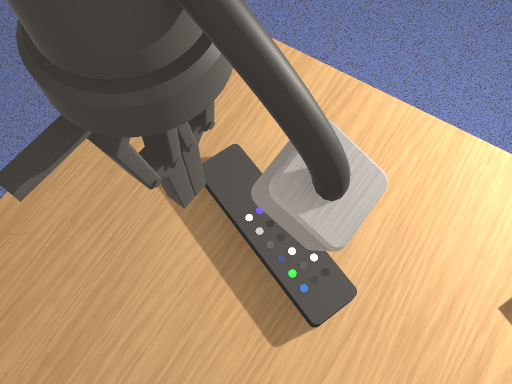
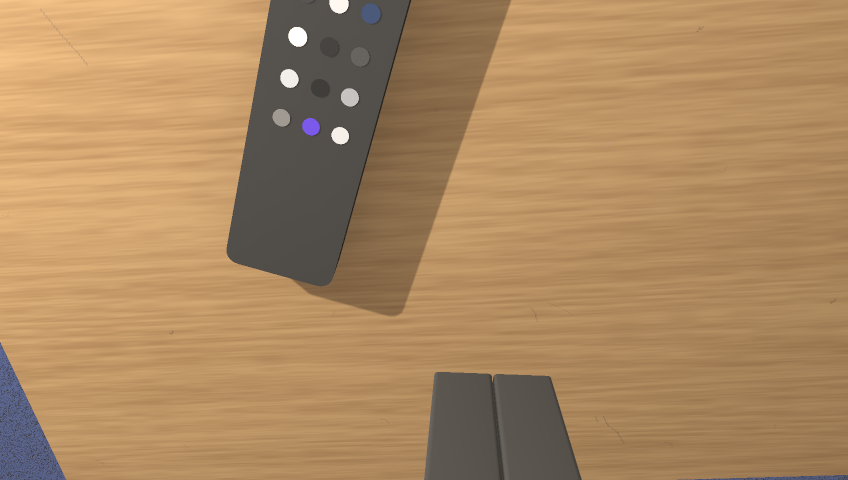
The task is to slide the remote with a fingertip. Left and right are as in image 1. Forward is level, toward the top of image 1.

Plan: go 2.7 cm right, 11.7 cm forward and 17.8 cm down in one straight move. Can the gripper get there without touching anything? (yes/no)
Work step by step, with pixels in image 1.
Path of the gripper's tip: (186, 190) to (244, 155)
Height above the table: 16.9 cm to -0.9 cm
After 18.2 cm, a finger hits the remote at (244, 162).
Answer: no
